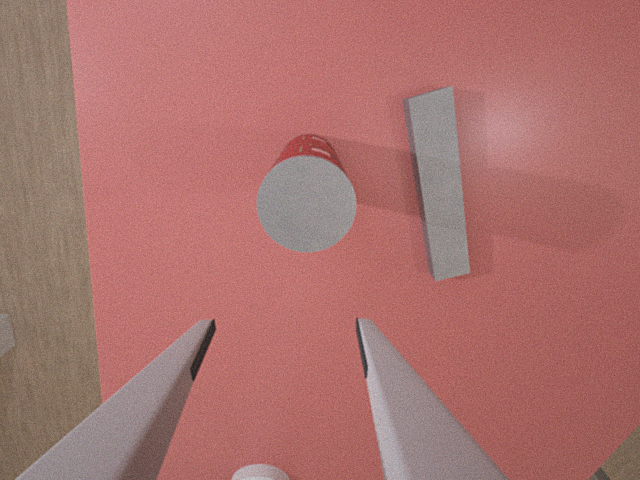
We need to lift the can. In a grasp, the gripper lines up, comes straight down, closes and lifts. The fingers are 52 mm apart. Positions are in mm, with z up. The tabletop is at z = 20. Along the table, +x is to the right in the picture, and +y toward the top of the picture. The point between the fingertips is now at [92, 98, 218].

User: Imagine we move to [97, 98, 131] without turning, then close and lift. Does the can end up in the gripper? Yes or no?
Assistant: No
